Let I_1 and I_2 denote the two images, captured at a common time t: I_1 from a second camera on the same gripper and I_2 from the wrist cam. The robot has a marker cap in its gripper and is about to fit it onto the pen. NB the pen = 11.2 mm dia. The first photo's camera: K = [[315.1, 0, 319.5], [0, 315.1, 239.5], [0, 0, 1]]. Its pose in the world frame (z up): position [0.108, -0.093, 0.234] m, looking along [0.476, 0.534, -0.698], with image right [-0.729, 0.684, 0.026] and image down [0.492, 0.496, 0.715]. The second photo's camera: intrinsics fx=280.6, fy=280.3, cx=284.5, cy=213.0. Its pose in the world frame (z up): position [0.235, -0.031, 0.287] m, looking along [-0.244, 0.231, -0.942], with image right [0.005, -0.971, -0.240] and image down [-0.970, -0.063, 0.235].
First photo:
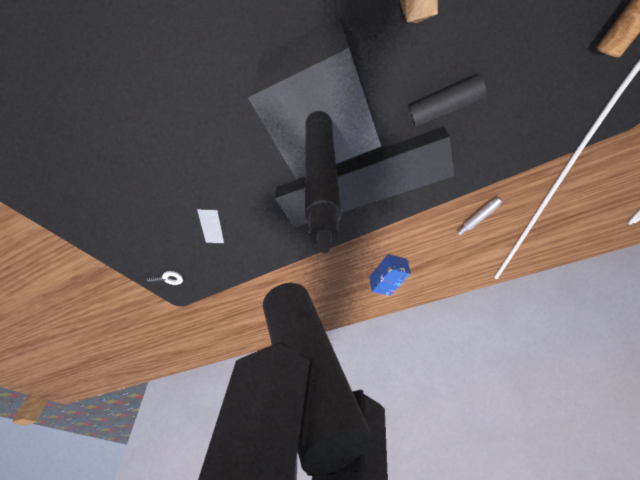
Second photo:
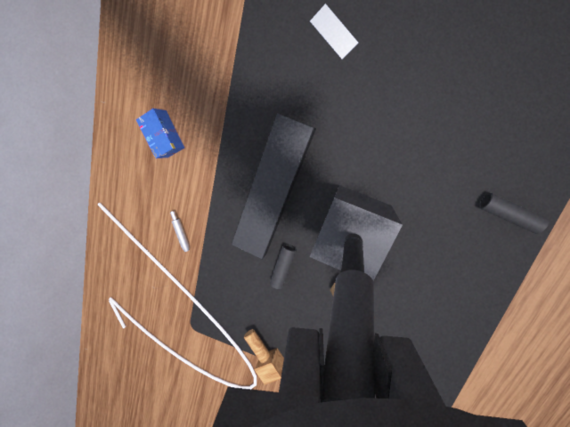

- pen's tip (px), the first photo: [325, 249]
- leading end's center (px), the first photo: [286, 301]
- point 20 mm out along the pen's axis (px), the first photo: [327, 300]
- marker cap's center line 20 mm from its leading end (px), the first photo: [301, 346]
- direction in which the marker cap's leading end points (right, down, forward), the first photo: [-0.31, -0.49, 0.82]
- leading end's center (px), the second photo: [354, 282]
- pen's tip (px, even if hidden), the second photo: [351, 305]
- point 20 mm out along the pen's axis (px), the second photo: [350, 331]
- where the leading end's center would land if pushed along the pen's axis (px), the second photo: [354, 270]
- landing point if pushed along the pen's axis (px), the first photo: [287, 273]

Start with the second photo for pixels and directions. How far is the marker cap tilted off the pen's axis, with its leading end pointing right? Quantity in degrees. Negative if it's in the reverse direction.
2

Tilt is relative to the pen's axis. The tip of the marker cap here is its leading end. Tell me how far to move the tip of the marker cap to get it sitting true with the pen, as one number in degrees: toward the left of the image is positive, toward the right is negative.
2°

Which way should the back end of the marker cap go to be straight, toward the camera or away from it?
Toward the camera, by 22°.

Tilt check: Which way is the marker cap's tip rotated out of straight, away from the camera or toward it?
The tip is rotated 22° toward the camera.

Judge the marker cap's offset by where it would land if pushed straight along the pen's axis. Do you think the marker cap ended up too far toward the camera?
Yes

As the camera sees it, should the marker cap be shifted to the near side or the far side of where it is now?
the far side

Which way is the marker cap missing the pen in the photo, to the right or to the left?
It's missing it to the right.

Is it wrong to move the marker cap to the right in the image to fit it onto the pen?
Yes

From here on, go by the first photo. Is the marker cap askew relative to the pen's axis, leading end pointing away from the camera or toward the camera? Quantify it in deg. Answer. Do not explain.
away, 15°
